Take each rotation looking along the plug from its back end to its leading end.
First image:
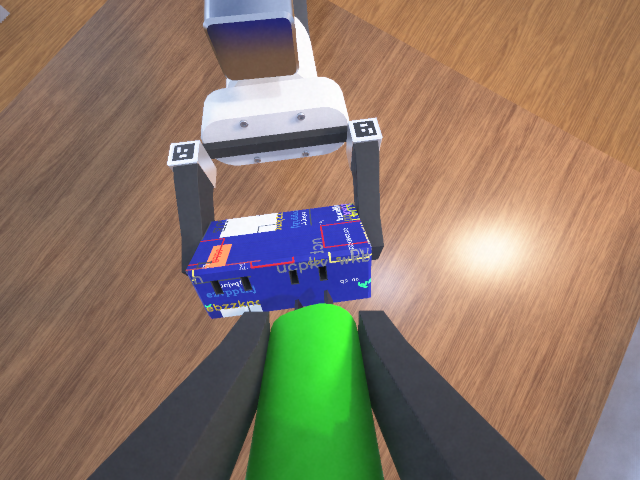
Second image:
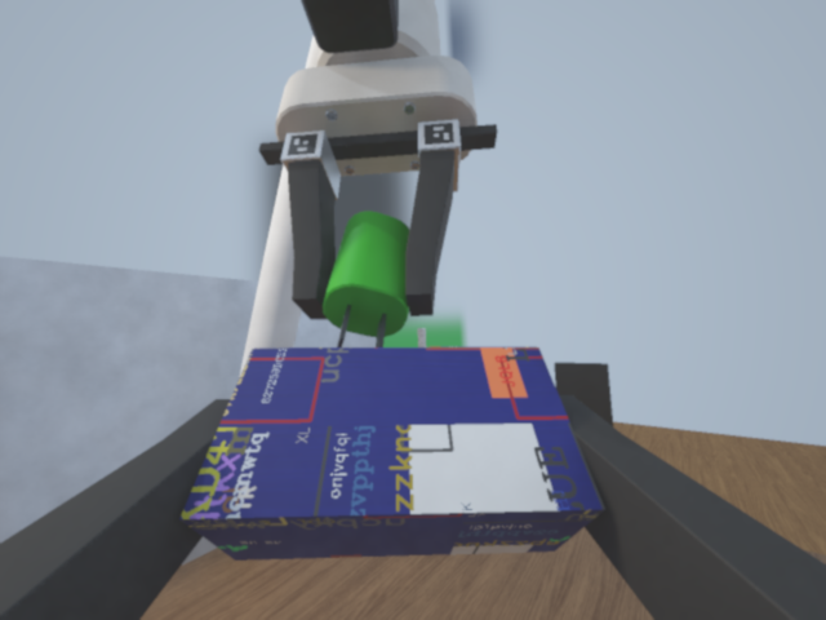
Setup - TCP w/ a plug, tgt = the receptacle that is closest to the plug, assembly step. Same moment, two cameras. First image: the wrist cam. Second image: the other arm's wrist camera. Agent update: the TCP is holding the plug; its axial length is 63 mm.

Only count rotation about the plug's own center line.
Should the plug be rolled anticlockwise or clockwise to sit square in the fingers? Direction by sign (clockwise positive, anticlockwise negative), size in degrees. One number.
23
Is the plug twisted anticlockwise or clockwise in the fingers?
Anticlockwise
